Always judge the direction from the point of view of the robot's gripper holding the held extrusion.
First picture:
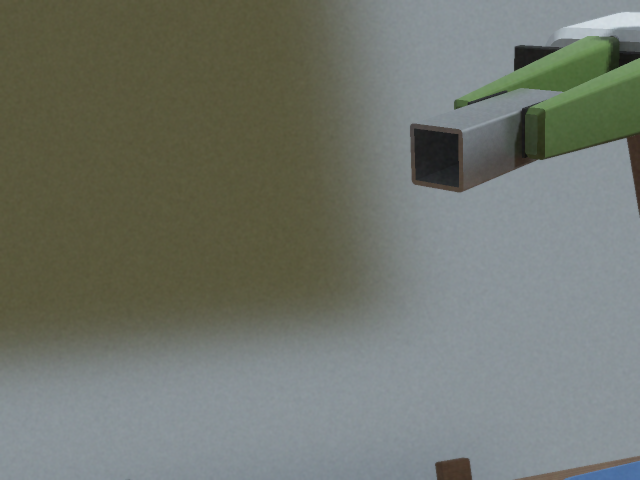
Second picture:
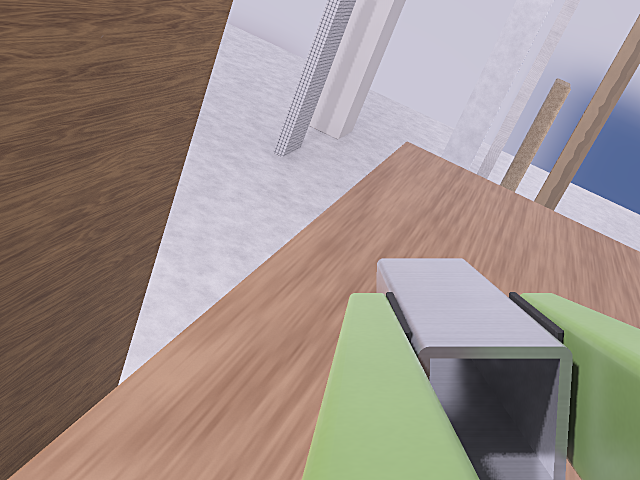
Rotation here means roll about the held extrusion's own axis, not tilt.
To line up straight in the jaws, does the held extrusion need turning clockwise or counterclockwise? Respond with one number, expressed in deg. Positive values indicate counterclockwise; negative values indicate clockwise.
0
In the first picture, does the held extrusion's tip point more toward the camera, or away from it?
toward
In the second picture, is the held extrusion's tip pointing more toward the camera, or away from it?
away
